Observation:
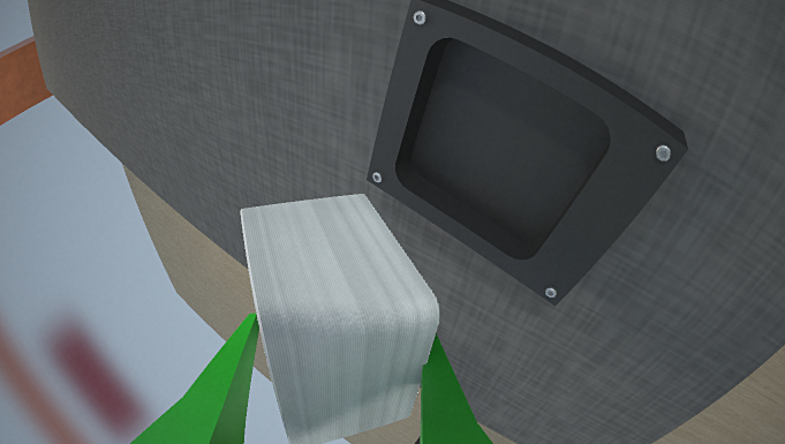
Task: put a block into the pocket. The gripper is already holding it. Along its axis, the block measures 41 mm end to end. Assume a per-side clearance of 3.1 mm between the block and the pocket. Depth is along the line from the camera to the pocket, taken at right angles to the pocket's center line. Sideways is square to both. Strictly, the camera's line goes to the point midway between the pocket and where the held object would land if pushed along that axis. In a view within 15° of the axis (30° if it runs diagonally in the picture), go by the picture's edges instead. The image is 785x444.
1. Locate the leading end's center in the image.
[384, 307]
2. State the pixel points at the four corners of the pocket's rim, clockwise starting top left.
[434, 29], [621, 130], [525, 267], [390, 179]
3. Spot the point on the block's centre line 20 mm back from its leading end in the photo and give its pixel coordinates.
[326, 320]
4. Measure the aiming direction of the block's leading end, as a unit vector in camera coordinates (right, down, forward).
[0.90, -0.15, 0.41]
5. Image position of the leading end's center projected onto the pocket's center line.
[417, 222]
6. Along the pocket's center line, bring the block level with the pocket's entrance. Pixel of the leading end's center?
[449, 236]
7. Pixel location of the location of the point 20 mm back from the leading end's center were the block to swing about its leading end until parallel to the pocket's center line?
[347, 348]
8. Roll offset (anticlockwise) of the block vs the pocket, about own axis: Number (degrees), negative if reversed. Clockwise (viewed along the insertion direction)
+14
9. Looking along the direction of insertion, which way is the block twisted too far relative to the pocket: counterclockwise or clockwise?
counterclockwise
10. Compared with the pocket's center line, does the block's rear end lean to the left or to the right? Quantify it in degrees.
32 deg left
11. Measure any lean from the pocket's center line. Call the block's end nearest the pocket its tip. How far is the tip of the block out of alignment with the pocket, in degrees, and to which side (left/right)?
32 degrees, right
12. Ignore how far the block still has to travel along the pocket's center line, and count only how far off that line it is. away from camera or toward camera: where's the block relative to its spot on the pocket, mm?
away from camera, 40 mm
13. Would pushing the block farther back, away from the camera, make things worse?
Yes
